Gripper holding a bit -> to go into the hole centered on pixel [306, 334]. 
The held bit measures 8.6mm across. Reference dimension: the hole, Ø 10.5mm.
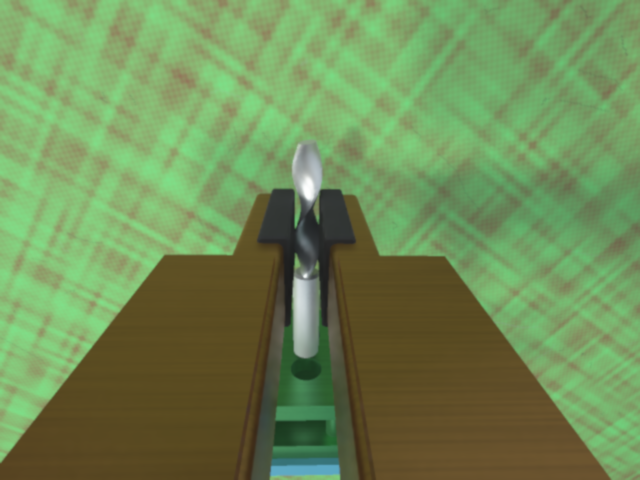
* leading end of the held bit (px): [306, 350]
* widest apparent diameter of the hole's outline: 27 px
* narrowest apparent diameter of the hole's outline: 18 px
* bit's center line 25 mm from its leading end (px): [306, 291]
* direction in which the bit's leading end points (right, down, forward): [-0.02, 0.91, 0.42]
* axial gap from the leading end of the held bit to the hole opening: 2 mm
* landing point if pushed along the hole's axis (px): [305, 354]
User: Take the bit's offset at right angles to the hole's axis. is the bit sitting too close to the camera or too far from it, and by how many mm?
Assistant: too close to the camera, 11 mm
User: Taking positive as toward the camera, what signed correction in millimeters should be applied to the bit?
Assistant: -11 mm
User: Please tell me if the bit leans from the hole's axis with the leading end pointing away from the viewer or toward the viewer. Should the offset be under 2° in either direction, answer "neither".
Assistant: neither
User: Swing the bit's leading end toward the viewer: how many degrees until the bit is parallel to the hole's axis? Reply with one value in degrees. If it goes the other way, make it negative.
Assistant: 0
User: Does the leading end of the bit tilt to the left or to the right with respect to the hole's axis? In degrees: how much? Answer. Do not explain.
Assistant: 0°
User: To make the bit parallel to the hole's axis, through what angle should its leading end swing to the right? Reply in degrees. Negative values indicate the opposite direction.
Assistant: 0
